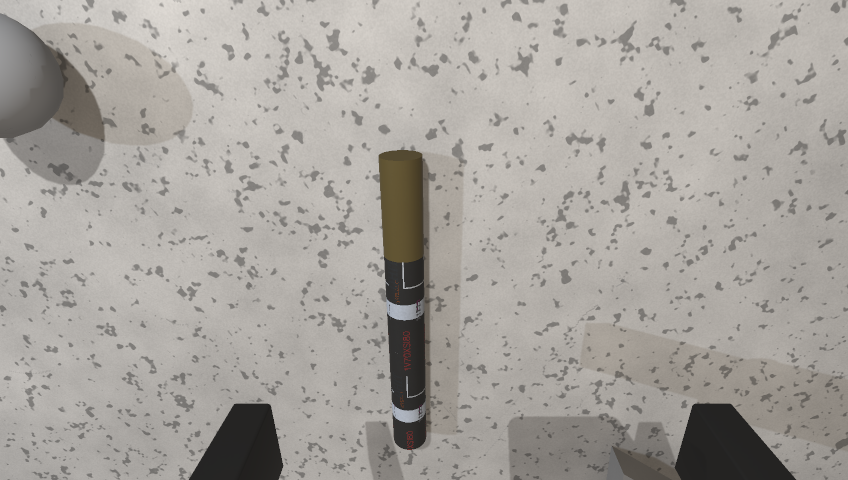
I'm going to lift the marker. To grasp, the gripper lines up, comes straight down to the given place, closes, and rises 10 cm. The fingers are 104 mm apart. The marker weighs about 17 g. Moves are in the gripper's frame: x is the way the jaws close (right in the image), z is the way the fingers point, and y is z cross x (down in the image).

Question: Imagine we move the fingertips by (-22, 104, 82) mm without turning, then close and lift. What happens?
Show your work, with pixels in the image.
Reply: Open fingertips: (315, 456) and (518, 457)
Their height above the table: 5 mm
Way in: clear.
Between the pads: nothing. They close 7 mm to the side of it.
Answer: The fingers miss it, and close on air.

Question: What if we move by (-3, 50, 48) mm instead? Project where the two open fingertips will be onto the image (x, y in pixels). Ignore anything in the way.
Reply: (326, 432) and (588, 433)

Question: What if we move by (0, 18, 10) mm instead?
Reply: (297, 453) and (652, 454)
